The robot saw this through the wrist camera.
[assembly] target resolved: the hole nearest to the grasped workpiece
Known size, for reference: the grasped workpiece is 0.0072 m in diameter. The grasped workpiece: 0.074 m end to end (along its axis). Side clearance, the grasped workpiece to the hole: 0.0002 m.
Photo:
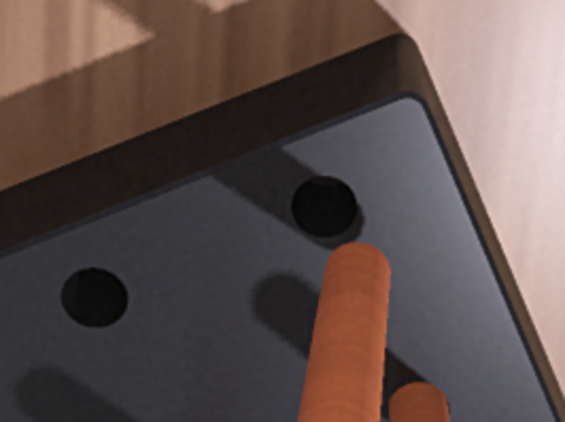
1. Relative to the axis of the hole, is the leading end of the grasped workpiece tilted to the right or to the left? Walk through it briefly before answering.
Leading end at (358, 269)
30 mm back along its center line: (341, 399)
If it were straight, that would be at (359, 391)
The difference has a component of 17.1 px to the left
At about 11.02 px/mm, that's 17.1 / 11.02 = 1.6 mm
Its tail end leans asin(1.6 / 30) = 3° that way, so its leading end points to the right
=> right

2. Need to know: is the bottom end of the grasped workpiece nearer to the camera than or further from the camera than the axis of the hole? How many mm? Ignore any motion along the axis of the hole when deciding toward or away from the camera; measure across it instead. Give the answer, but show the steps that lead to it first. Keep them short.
Leading end at (358, 269), hole at (324, 207)
Gap along the axis ≈ 8.7 mm
Pushed straight in, it lands at (357, 241)
Its miss has a component of 33.7 px further from the camera
Scale that way ≈ 8.12 px/mm
Offset = 33.7 / 8.12 = 4.2 mm
=> 4.2 mm further

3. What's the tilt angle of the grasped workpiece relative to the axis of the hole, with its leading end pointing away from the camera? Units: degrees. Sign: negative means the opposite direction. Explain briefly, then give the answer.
Leading end at (358, 269)
30 mm back along its center line: (341, 399)
If it were straight, that would be at (359, 391)
The difference has a component of 9.1 px further from the camera
At about 9.83 px/mm, that's 9.1 / 9.83 = 0.9 mm
Its tail end leans asin(0.9 / 30) = 2° that way, so its leading end points nearer to the camera
=> -2

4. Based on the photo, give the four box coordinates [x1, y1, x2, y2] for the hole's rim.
[291, 175, 357, 237]

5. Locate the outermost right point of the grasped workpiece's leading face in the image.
(382, 270)
